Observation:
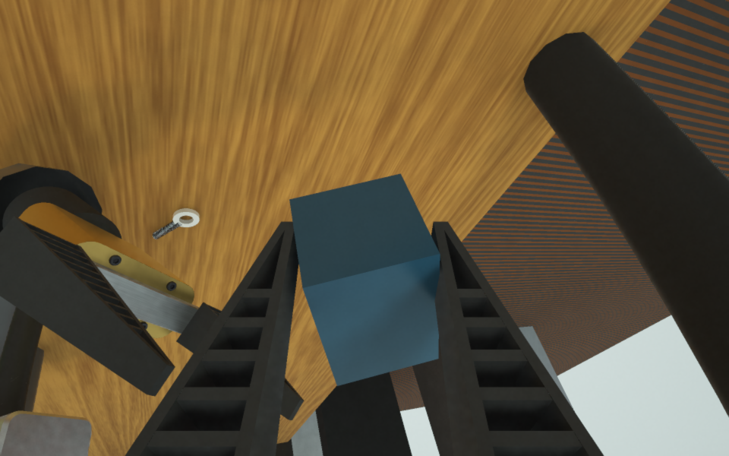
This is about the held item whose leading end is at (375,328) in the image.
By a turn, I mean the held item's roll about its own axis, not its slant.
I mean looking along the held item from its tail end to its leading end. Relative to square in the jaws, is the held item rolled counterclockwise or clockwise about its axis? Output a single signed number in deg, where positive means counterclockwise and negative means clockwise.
+12.7
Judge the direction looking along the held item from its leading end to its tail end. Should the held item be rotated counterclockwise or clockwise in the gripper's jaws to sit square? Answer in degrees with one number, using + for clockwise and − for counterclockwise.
-12.7
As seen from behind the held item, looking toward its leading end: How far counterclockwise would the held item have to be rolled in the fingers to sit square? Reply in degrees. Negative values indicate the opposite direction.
-12.7
